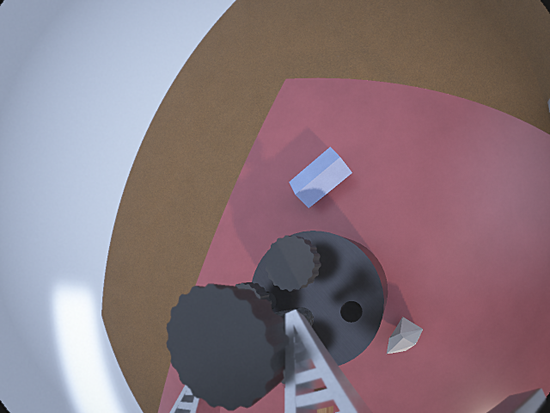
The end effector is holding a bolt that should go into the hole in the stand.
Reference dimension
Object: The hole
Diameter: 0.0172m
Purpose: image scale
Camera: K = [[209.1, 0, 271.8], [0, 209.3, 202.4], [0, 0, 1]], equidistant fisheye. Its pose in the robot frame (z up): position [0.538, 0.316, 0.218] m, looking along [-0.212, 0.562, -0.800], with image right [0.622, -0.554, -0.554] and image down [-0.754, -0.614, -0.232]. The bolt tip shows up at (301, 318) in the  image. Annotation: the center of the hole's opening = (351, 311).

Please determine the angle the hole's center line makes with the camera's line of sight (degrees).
19°

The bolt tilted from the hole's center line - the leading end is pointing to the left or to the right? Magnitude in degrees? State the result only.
left, 9°

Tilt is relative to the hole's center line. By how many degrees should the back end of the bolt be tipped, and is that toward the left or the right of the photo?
9°, toward the left.

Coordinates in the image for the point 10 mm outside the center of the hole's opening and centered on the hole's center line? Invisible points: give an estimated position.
(348, 315)

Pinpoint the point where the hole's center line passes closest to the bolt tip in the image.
(336, 327)

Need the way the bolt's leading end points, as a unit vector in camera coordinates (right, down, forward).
[0.41, 0.38, 0.83]

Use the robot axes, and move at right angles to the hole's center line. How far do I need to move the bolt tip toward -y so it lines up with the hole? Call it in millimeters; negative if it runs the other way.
17.6

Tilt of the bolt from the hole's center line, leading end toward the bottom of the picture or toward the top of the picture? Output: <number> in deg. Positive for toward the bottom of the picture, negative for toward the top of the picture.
8

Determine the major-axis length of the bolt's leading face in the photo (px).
22 px

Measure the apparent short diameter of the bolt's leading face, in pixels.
22 px

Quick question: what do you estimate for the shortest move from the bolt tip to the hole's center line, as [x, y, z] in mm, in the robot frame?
[14.5, -17.6, 0.0]

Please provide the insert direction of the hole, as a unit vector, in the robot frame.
[0.00, 0.00, -1.00]

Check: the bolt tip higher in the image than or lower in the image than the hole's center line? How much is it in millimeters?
higher, 3.5 mm

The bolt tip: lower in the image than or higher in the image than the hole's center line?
higher

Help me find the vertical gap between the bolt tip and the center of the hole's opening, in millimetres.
38.8 mm

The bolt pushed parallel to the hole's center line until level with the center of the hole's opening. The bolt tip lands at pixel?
(323, 306)

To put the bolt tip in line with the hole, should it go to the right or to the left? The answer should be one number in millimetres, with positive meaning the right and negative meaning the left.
22.6

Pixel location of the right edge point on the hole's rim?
(362, 311)

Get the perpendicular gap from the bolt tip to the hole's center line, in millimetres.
22.8 mm
